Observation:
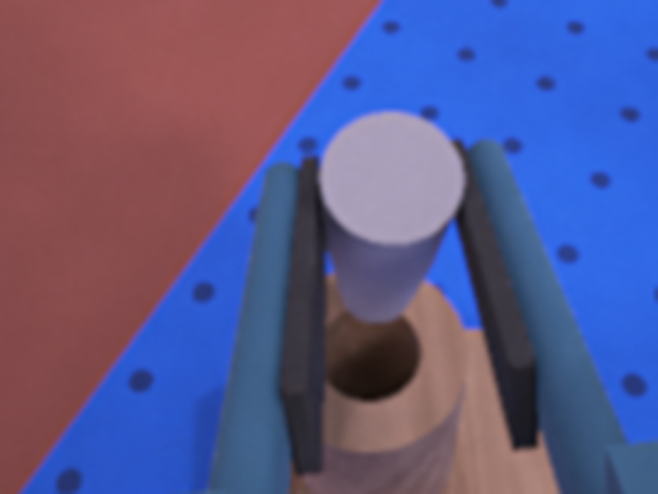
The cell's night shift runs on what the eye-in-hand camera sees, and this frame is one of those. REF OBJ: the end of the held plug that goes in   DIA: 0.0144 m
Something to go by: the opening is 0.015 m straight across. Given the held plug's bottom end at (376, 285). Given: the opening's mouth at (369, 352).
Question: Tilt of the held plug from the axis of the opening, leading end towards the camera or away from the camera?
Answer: Away

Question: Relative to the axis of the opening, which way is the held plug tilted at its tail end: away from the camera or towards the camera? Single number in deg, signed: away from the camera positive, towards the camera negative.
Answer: -11.7

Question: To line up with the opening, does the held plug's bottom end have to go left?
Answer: Yes

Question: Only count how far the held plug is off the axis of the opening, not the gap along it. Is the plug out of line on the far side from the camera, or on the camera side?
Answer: On the far side from the camera, 9.5 mm.

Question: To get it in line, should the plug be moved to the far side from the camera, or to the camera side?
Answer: To the camera side, 9.5 mm.

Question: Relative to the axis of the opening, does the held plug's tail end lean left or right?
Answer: Right

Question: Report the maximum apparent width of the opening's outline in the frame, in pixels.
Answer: 103 px

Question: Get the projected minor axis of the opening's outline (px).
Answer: 97 px

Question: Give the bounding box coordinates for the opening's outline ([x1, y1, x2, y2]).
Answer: [318, 305, 421, 402]

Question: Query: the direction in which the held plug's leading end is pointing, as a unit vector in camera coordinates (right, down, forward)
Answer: [-0.05, 0.43, 0.90]

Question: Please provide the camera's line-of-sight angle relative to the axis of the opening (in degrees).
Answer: 23.4 deg

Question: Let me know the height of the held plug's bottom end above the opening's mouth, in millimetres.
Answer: 2.2 mm

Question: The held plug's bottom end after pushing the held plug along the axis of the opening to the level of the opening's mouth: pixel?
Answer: (376, 292)

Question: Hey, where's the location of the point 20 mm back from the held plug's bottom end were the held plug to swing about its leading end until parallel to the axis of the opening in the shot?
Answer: (373, 214)

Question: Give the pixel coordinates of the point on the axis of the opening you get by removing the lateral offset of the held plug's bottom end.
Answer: (369, 345)
